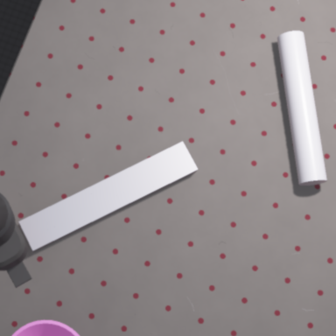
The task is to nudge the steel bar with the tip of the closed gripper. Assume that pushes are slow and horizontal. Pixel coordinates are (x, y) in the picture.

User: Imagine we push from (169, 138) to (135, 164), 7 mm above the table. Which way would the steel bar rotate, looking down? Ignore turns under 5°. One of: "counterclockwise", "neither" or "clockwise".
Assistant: neither
